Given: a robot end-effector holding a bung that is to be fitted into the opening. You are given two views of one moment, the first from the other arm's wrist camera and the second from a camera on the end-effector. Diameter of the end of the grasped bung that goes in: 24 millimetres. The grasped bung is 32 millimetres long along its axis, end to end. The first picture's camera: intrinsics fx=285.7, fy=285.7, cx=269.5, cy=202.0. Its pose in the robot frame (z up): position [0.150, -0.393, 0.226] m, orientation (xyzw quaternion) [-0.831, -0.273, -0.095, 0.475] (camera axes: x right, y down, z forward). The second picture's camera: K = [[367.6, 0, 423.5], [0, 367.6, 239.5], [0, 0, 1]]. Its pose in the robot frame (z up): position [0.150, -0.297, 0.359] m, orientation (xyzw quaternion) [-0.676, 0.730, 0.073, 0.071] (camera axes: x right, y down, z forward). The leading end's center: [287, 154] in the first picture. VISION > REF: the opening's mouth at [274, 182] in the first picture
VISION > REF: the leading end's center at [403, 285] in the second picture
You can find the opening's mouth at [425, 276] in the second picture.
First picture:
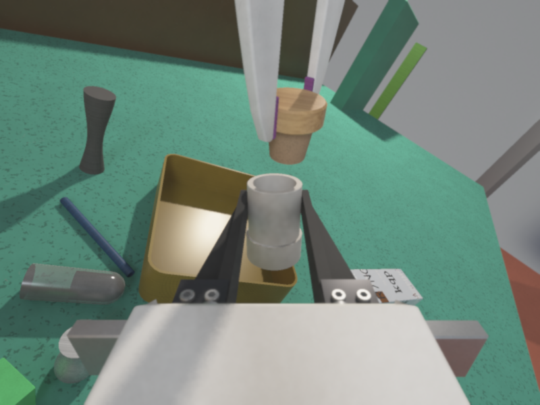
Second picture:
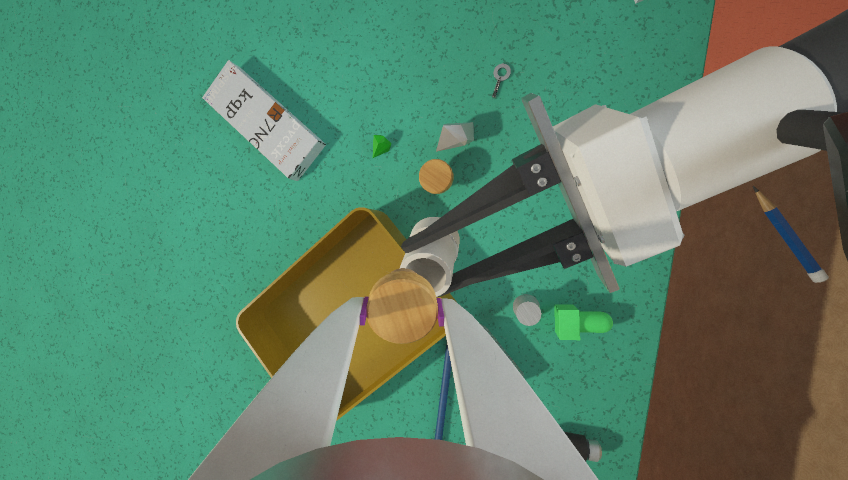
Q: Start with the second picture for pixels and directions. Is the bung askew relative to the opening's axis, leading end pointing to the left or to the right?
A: left
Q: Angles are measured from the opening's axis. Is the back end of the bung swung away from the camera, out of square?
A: No
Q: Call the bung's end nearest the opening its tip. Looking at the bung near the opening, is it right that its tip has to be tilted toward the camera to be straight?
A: Yes
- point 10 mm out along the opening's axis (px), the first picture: [274, 165]
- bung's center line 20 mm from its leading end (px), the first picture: [290, 121]
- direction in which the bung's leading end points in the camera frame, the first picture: [-0.06, 0.76, 0.64]
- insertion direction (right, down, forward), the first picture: [0.00, 0.90, 0.43]
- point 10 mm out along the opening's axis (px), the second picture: [422, 286]
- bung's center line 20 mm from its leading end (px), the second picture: [402, 301]
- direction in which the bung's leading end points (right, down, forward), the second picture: [-0.04, -0.29, 0.96]
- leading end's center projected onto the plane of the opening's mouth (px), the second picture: [407, 271]
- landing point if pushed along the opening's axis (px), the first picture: [286, 177]
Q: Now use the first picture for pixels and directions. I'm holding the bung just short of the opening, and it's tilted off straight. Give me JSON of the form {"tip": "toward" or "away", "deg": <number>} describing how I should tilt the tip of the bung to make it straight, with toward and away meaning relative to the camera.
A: {"tip": "toward", "deg": 14}
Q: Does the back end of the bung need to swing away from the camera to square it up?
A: Yes
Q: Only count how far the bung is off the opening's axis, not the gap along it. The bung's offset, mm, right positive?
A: 6.7 mm
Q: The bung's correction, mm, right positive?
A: -6.7 mm
